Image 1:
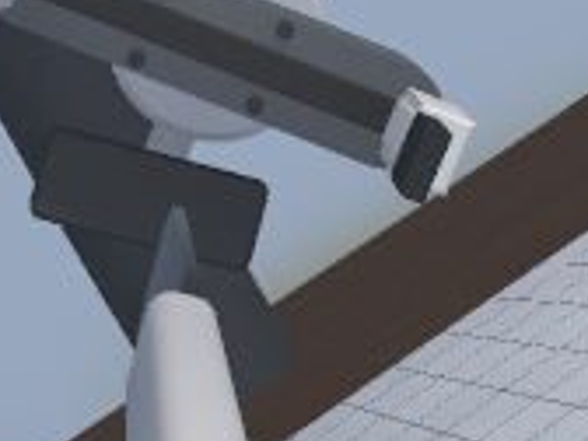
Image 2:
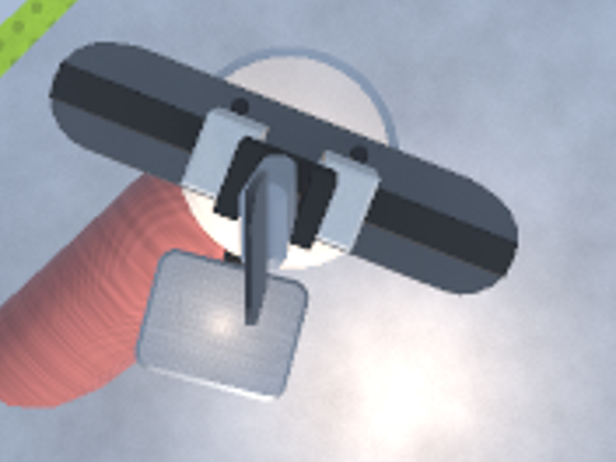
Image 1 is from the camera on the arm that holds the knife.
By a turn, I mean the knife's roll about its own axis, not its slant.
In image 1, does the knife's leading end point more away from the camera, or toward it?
Away
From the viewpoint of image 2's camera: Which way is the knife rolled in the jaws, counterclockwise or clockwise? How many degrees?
22 deg counterclockwise
